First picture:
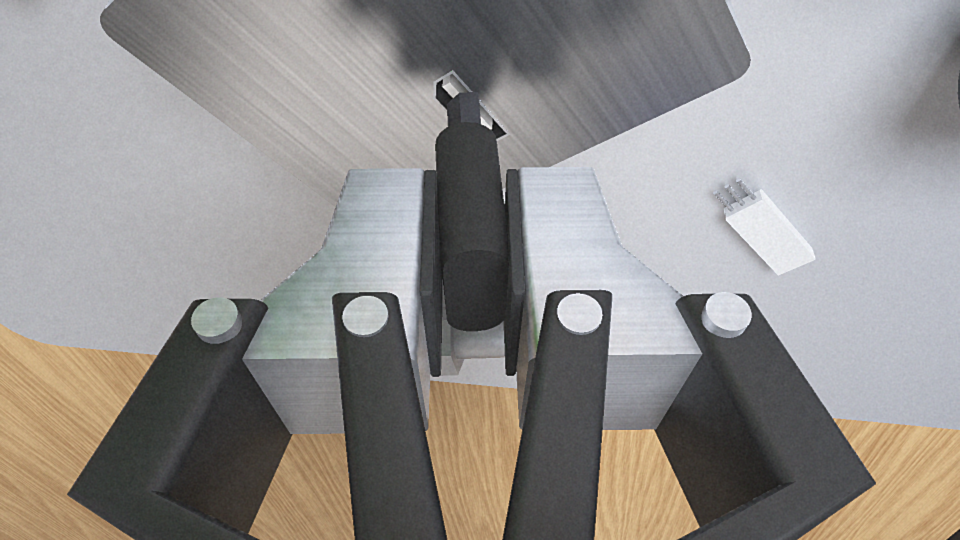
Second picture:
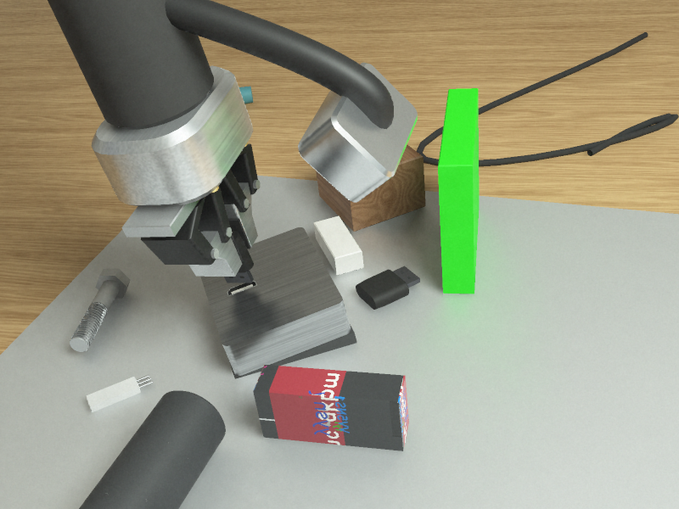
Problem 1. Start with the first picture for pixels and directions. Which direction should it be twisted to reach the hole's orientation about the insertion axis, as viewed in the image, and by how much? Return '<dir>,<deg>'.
counterclockwise,35.7
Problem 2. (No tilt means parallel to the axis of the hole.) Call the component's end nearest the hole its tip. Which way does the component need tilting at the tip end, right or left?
Right
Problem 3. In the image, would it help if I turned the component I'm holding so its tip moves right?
Yes
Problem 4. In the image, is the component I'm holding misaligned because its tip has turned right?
No
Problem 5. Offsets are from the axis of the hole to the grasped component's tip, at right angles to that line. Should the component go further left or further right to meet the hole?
right
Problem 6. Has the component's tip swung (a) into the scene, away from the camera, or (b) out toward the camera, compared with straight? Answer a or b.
b
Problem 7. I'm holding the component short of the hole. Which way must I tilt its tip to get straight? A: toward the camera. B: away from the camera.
B
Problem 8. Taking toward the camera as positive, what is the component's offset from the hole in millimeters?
1 mm
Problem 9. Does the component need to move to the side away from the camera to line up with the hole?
Yes
